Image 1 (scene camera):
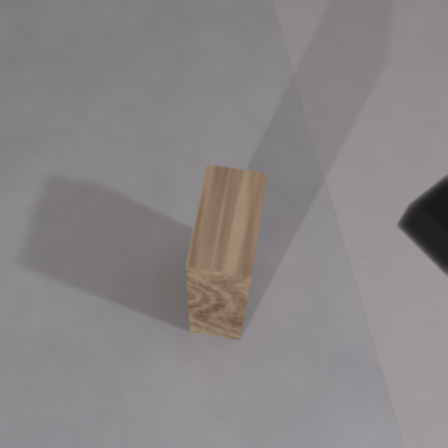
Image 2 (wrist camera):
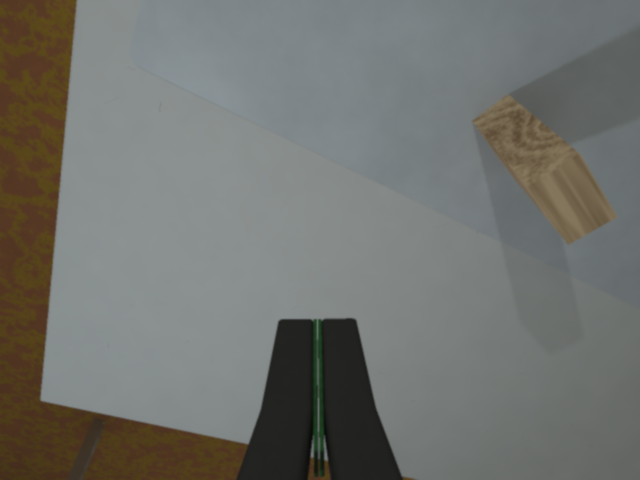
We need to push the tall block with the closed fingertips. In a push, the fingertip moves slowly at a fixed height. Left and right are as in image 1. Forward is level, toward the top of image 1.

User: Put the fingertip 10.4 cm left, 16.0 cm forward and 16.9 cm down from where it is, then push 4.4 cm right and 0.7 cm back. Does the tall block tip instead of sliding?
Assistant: Yes
